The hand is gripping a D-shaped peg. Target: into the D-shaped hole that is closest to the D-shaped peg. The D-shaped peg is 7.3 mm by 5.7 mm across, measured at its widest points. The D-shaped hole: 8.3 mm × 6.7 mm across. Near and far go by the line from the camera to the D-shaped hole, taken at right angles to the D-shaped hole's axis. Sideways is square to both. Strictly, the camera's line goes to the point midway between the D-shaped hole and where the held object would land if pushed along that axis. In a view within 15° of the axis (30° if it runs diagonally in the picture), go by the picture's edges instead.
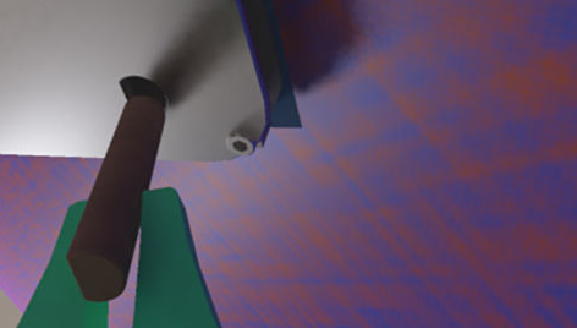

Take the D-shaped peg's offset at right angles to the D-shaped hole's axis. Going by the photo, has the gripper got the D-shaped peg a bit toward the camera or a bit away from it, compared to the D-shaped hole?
A bit away from the camera, 2 mm.
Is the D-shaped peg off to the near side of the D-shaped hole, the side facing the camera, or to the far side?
far
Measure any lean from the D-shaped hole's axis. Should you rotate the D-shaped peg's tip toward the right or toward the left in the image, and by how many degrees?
Toward the right, 6°
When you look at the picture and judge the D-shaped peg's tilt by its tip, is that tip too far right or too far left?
The tip is too far left.
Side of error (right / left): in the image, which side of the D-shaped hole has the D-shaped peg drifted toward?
Right
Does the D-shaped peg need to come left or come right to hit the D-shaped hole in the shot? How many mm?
Left, 2 mm
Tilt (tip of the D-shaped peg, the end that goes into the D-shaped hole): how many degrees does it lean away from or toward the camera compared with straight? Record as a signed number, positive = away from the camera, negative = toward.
21°
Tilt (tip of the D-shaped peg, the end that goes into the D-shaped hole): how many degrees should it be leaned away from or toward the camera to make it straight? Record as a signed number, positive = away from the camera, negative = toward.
-21°
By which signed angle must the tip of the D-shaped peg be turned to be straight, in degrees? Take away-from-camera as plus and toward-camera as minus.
-21°
